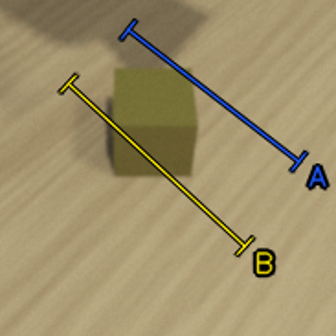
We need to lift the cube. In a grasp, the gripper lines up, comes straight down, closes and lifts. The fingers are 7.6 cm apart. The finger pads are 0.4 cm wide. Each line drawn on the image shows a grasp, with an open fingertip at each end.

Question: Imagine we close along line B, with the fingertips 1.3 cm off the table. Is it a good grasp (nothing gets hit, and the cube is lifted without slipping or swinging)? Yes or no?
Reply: No
